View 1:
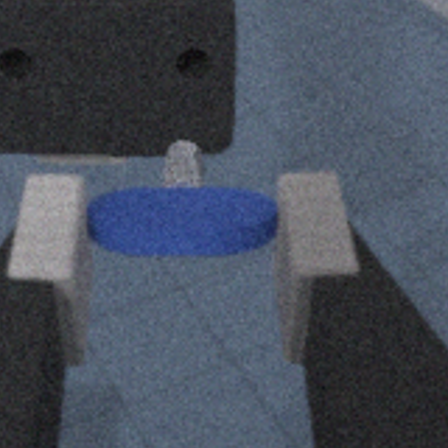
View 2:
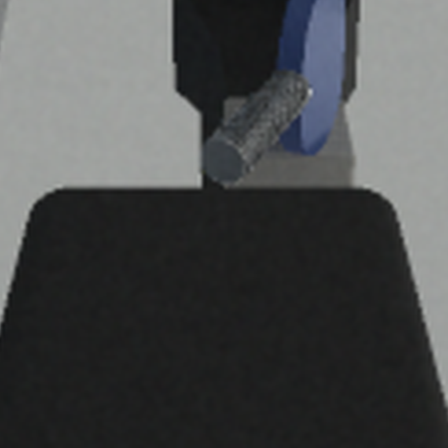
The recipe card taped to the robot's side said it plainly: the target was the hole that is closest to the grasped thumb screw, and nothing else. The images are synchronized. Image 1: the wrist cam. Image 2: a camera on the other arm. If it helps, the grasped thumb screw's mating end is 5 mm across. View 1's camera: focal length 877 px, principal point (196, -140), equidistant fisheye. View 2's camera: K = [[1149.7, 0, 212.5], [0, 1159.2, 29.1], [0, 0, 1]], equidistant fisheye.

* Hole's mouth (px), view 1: (194, 64)
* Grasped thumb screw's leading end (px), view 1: (184, 157)
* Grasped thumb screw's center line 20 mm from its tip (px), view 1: (182, 205)
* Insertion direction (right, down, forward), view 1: [-0.02, -0.36, 0.93]
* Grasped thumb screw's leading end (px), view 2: (222, 162)
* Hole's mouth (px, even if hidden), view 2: (261, 255)
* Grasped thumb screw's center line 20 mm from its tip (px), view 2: (296, 82)
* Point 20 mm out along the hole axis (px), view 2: (253, 137)
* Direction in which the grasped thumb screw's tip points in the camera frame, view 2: [-0.41, 0.33, -0.85]
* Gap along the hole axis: 18 mm
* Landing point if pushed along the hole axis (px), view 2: (224, 273)
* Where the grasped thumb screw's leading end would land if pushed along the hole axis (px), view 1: (182, 80)
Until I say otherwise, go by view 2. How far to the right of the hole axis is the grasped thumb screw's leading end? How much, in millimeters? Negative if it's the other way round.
-3
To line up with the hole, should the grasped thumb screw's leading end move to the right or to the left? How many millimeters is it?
3 mm right
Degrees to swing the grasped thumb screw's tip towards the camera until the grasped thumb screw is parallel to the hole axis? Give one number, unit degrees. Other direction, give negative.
-2
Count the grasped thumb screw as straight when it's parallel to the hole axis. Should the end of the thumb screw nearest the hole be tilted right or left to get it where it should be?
right
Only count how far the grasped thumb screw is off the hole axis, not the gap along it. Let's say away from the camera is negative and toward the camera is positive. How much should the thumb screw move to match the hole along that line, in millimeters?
+2 mm
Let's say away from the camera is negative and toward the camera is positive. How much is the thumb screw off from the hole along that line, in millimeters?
-2 mm
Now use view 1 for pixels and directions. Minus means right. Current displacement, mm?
2 mm
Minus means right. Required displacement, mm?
-2 mm
